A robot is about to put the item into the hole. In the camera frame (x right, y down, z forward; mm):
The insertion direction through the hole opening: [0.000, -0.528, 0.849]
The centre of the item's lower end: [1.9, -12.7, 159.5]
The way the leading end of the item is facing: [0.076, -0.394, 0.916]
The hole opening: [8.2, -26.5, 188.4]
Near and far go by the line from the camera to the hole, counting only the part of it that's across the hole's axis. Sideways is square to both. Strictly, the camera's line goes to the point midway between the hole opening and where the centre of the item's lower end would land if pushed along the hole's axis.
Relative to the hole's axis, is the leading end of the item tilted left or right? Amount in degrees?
right, 4 deg
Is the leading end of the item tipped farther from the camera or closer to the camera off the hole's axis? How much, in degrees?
farther, 9 deg
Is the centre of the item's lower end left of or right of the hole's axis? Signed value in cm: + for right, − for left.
-0.61
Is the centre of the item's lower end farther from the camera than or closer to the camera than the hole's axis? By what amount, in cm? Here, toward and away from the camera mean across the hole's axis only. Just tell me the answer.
closer, 0.40 cm
